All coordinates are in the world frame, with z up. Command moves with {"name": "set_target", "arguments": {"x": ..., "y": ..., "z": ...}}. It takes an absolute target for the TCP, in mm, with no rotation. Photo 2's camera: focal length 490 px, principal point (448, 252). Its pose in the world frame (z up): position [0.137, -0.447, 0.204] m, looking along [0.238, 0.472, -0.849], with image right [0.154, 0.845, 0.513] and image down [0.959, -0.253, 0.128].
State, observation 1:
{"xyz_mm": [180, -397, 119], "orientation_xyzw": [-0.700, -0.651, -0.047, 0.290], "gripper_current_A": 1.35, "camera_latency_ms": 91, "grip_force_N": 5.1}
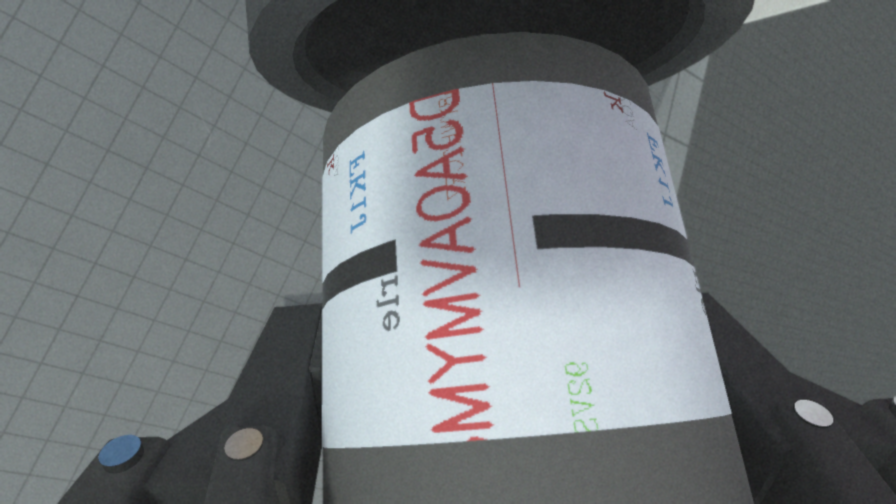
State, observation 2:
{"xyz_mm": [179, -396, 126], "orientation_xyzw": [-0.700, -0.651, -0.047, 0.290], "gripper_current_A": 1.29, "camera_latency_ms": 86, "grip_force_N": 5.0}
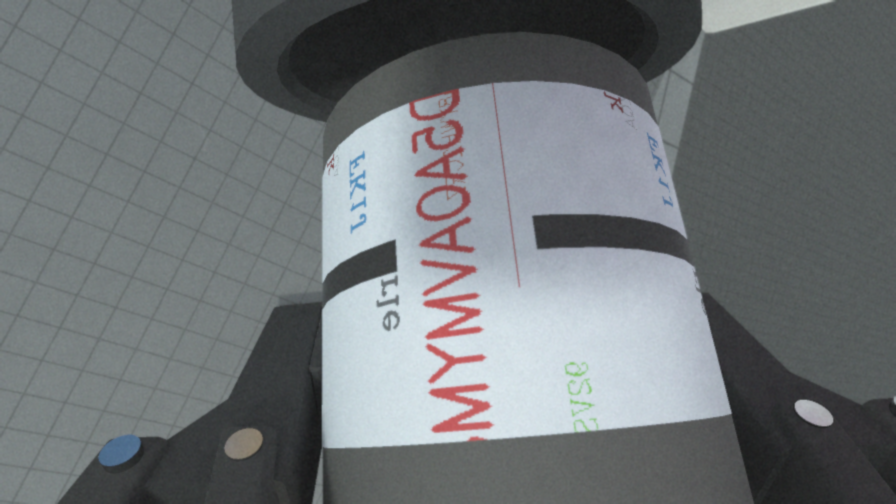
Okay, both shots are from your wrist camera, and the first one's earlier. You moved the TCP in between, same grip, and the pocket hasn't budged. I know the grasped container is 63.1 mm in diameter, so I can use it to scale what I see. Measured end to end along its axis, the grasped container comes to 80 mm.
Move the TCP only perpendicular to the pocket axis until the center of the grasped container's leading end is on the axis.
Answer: {"name": "set_target", "arguments": {"x": 178, "y": -400, "z": 127}}
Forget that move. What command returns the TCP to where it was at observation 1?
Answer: {"name": "set_target", "arguments": {"x": 180, "y": -397, "z": 119}}
